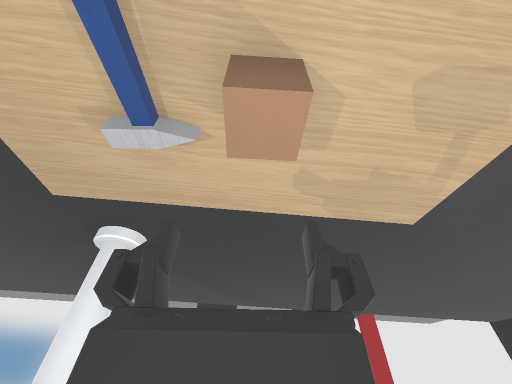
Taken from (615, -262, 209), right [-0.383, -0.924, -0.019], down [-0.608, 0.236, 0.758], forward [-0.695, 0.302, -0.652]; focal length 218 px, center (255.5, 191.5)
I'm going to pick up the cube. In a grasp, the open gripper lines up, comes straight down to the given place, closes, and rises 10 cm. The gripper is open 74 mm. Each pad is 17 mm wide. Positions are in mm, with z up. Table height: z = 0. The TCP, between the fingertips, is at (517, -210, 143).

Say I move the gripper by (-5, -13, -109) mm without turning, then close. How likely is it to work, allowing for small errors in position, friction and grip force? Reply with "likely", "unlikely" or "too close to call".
likely

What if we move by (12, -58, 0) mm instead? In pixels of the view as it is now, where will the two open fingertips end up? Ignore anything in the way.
(261, 191) and (421, 193)

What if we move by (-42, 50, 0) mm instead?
(159, 265) and (253, 267)

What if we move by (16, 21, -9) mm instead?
(134, 207) and (259, 209)

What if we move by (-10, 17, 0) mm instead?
(166, 240) and (281, 242)
